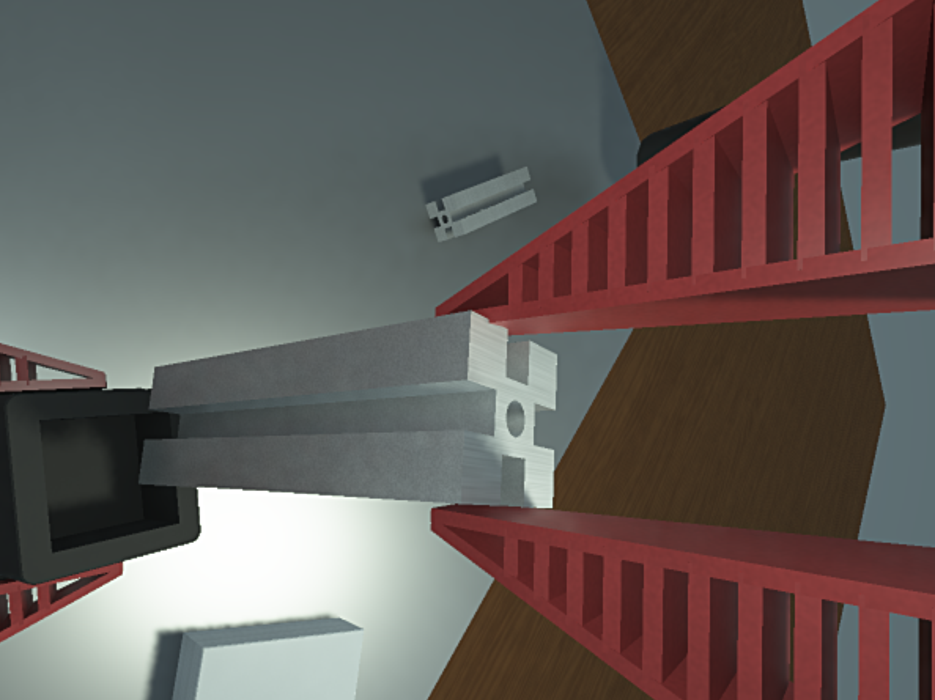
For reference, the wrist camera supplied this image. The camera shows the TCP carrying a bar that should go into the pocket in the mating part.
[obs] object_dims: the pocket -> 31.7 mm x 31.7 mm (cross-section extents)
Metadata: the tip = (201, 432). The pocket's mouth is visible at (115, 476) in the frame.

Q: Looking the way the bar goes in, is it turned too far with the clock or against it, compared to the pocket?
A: With it

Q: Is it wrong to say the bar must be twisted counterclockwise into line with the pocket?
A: No

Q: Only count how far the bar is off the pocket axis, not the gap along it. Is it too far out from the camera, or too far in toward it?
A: Too far out from the camera, 17.4 mm.

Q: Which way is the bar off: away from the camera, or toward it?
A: away

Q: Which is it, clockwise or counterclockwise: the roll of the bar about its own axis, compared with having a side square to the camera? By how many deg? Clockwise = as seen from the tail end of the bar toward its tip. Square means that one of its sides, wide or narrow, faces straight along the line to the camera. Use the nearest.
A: Clockwise, 9.5°

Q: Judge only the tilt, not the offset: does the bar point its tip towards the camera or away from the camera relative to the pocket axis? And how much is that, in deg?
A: Away, 1.0°

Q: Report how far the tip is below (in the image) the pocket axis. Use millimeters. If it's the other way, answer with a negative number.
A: -11.5

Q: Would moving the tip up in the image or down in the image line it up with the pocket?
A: Down

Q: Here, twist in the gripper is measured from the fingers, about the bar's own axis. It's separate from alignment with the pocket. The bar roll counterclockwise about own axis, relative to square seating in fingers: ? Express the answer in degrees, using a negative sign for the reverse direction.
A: -7.6
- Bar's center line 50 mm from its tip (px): (324, 426)
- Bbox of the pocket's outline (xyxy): [39, 411, 179, 553]
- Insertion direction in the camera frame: [-0.81, 0.05, 0.58]
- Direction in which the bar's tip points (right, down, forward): [-0.80, 0.05, 0.59]
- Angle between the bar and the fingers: 2.9°
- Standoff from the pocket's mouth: 10.5 mm
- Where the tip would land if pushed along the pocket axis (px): (180, 433)
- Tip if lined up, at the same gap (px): (136, 477)
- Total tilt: 1.1°
